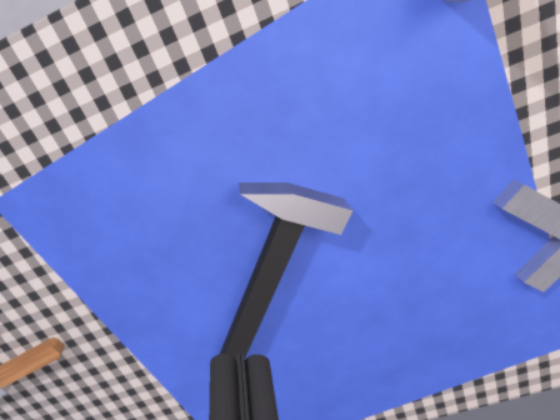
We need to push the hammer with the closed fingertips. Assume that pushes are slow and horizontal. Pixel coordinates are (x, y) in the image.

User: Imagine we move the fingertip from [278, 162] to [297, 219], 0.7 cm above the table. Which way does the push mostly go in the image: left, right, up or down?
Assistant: down

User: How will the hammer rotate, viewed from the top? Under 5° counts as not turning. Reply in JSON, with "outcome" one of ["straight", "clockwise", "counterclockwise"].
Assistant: {"outcome": "straight"}
